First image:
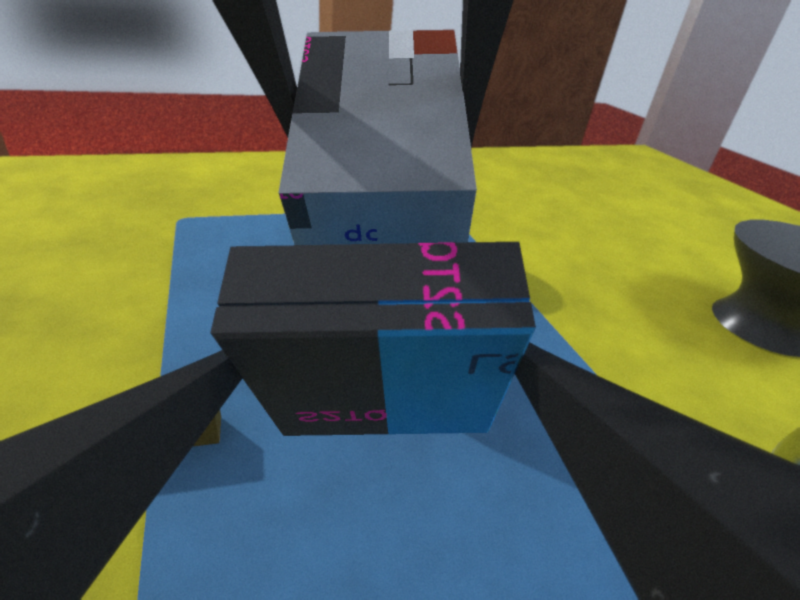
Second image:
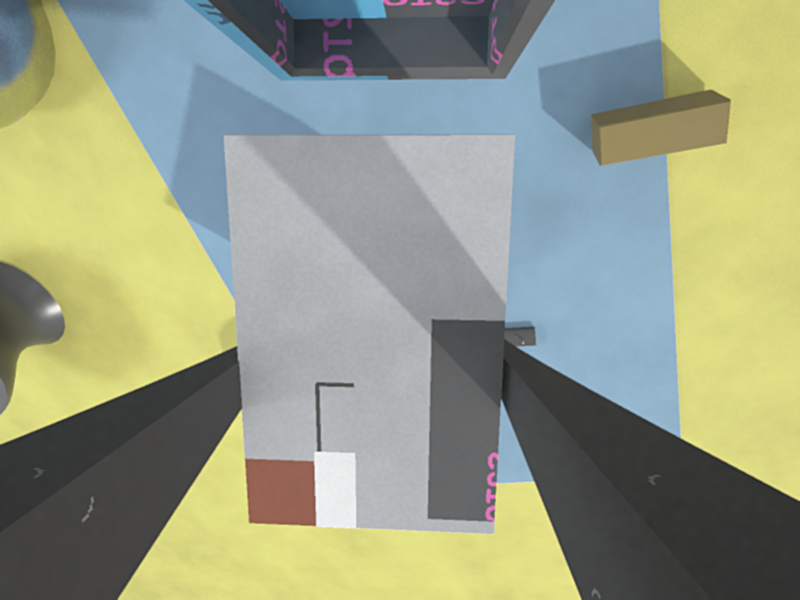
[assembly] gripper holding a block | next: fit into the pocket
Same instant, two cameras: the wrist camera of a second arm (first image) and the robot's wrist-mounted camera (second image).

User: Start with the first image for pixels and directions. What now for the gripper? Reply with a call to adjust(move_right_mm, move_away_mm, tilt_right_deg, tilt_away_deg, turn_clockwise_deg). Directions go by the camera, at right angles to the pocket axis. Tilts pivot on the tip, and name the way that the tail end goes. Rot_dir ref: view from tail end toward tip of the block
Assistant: adjust(0.0, 0.4, 0, 0, 0)
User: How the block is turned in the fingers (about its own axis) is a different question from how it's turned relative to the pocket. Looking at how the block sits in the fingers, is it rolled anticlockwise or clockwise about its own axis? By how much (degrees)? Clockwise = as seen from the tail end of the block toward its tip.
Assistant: anticlockwise, 3°
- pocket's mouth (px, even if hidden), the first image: x=381, y=318
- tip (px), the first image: x=381, y=253
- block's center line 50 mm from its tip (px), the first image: x=383, y=148
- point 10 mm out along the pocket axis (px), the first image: x=381, y=289
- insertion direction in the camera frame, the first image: [0.01, 0.84, -0.55]
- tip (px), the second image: x=380, y=150
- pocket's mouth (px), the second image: x=380, y=43
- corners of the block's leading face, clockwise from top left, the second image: x=223, y=134, x=515, y=134, x=481, y=159, x=299, y=159
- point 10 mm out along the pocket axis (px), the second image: x=380, y=89
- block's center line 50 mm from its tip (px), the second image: x=381, y=351
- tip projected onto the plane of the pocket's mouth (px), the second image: x=380, y=42
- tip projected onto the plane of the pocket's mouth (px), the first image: x=381, y=317
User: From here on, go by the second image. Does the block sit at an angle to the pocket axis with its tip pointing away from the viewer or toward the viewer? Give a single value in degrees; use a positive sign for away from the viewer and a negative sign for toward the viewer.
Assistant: 0
